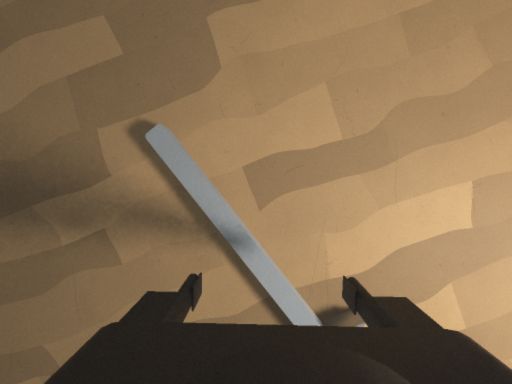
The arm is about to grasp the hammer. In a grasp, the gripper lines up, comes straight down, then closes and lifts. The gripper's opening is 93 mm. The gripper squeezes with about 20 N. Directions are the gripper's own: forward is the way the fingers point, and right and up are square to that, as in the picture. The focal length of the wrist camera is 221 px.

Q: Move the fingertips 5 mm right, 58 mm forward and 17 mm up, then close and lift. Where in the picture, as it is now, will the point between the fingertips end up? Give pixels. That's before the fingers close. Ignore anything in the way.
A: (274, 235)

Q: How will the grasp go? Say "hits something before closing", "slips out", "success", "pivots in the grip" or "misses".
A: hits something before closing

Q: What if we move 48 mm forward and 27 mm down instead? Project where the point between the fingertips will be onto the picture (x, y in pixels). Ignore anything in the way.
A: (267, 286)

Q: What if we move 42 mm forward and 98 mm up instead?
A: (271, 143)
